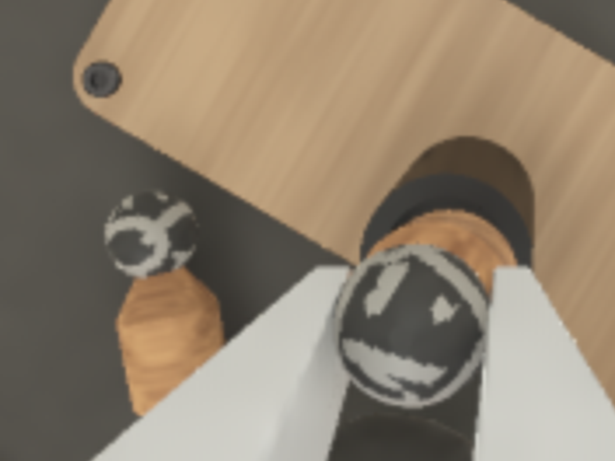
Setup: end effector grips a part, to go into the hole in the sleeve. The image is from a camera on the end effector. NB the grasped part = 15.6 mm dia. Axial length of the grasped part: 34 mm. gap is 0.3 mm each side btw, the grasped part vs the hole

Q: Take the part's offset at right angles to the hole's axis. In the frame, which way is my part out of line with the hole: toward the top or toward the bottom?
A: top

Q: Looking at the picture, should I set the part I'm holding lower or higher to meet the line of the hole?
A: lower

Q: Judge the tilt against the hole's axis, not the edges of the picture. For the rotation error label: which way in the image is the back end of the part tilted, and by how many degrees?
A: Left, 2°

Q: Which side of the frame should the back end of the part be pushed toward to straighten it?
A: Right

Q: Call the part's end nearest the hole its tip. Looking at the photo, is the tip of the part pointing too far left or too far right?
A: It's pointing too far right.

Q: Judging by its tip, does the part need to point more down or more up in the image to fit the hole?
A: up

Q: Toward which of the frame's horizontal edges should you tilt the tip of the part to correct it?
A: Toward the top edge

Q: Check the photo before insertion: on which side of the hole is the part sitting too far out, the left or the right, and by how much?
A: The right, 2.0 mm
